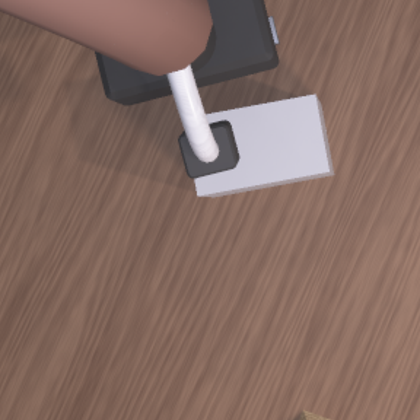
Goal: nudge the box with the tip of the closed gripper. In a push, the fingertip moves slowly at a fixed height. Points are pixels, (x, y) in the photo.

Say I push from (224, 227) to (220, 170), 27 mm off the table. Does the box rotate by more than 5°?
Yes

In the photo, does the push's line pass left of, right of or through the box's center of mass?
Left of it

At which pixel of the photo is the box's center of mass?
(262, 148)

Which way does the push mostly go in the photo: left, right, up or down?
up
